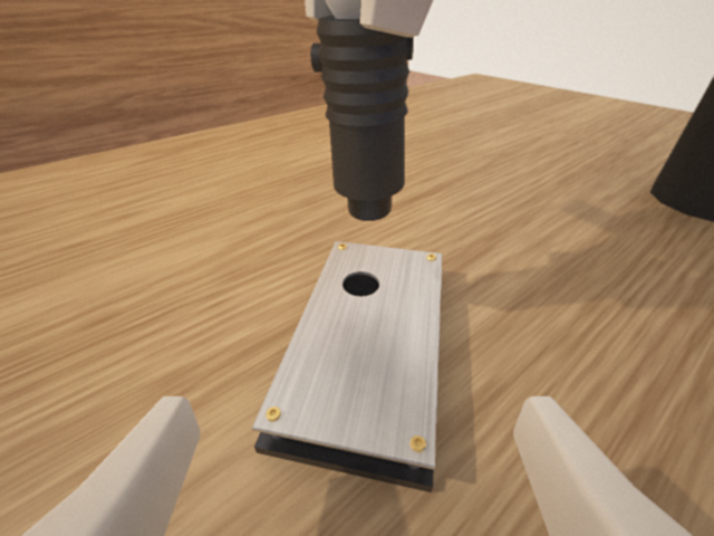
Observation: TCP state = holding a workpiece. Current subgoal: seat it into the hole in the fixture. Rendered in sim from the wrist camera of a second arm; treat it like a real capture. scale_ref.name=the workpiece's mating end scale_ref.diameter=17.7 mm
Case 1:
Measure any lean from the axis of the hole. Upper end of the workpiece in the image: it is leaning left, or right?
left
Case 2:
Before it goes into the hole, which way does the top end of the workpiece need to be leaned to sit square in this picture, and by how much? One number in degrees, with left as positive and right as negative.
-2.8°
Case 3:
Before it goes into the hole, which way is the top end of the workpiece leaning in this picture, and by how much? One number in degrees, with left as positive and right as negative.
2.8°
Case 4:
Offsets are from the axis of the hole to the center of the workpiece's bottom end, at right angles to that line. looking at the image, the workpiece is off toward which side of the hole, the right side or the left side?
the right side
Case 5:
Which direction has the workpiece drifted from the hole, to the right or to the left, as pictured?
It has drifted to the right.
